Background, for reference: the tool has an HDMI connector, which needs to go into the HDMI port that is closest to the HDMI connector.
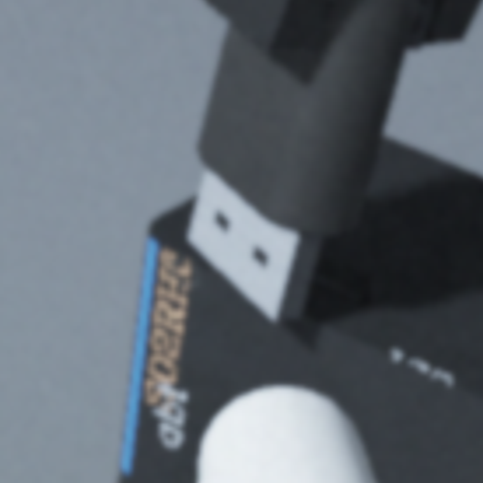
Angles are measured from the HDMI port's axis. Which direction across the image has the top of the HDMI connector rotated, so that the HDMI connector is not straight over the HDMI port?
Right
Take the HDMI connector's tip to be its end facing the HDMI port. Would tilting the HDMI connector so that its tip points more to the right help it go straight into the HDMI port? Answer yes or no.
yes
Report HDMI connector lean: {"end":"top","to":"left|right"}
{"end":"top","to":"right"}
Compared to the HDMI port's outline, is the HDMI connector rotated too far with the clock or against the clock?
with
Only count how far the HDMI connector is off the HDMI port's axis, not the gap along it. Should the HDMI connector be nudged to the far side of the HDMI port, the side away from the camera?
Yes
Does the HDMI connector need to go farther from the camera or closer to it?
Farther from the camera, by 6.3 mm.
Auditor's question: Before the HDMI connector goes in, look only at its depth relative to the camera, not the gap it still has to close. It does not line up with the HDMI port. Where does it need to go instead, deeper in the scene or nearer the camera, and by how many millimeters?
Deeper in the scene, 6.3 mm
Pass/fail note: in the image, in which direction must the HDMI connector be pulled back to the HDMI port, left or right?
Right
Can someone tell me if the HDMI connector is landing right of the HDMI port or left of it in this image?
It's landing left of it.
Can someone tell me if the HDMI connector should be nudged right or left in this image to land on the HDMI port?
It should be nudged right.
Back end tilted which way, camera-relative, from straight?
Away from the camera.
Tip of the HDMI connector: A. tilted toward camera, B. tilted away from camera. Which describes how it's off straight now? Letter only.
A
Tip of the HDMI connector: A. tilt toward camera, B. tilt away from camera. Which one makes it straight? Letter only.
B
